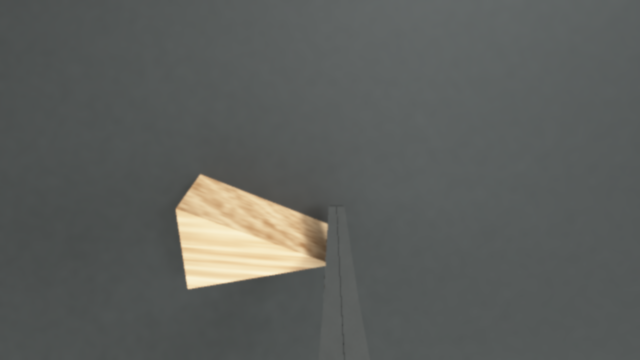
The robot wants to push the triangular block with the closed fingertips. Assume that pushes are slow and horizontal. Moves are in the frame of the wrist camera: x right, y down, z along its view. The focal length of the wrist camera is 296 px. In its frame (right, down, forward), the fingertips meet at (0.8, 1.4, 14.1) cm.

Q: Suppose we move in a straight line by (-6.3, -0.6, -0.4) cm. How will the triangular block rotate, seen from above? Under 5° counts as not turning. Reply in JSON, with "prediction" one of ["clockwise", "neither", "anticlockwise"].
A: {"prediction": "anticlockwise"}

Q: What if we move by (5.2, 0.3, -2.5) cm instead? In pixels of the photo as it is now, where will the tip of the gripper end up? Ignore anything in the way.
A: (470, 224)

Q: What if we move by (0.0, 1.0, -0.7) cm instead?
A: (336, 232)

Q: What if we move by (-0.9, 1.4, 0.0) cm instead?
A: (317, 239)
